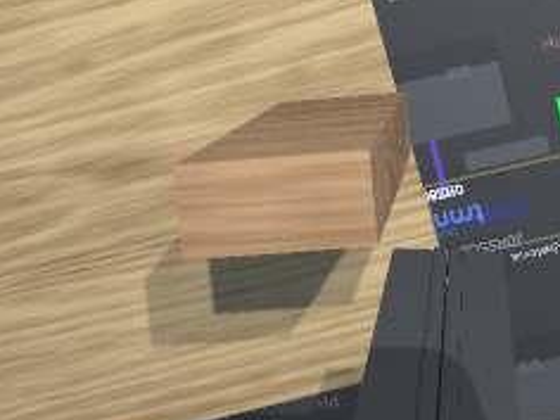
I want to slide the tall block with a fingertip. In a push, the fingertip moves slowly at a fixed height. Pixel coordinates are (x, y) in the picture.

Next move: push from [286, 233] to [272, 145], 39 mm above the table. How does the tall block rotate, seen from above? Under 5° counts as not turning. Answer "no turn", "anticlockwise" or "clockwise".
clockwise
